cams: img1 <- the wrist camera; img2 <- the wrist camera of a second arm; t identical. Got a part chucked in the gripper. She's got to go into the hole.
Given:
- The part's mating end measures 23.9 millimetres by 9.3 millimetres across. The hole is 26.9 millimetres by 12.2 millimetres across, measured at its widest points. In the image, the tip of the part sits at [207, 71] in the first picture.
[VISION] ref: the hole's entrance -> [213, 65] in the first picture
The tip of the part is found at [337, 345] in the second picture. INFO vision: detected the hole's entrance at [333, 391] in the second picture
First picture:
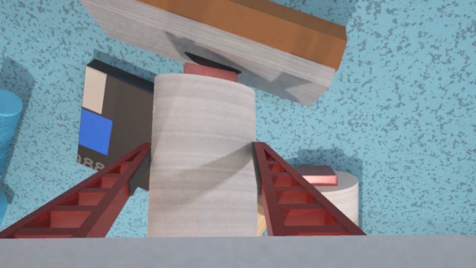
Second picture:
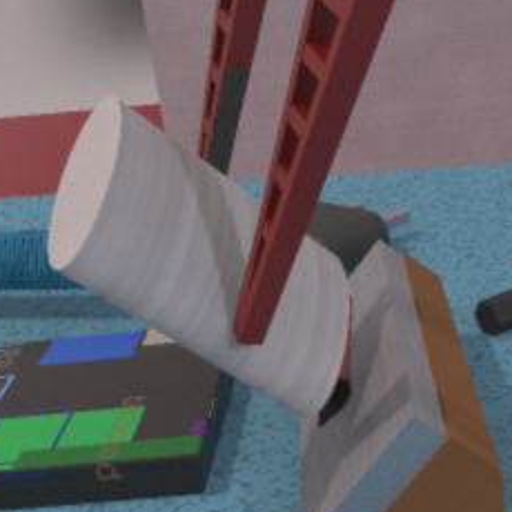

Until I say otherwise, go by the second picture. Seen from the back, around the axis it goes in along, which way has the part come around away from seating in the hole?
Clockwise

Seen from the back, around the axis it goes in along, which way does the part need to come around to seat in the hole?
Counterclockwise

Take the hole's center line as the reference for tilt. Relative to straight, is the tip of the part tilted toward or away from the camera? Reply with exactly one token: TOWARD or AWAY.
AWAY

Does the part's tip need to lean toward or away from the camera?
It needs to lean toward the camera.

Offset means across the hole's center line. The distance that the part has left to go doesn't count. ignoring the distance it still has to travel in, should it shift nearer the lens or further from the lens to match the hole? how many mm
further from the lens, 3.4 mm

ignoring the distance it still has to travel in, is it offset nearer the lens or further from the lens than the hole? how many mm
nearer the lens, 3.4 mm

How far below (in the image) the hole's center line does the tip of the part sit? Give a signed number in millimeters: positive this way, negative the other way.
-9.1

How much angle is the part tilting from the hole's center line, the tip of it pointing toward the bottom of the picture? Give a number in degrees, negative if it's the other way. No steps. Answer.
0
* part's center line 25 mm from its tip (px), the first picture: [207, 128]
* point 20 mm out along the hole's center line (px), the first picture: [197, 106]
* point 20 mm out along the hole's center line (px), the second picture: [261, 344]
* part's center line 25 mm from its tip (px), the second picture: [256, 291]
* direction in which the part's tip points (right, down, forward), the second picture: [0.70, 0.48, 0.53]
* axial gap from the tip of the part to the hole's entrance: 6.2 mm
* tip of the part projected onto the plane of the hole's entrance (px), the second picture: [359, 359]
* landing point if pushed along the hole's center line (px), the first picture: [212, 58]

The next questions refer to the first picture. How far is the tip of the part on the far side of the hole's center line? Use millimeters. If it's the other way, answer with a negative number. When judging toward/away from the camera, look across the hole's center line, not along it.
-9.7

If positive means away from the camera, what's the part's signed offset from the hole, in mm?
-9.7 mm

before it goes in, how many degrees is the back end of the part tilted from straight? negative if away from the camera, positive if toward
+10°

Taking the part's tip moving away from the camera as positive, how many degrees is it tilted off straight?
10°

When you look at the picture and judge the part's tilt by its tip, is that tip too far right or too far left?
The tip is too far left.

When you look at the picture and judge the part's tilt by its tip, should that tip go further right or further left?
The tip should go further right.
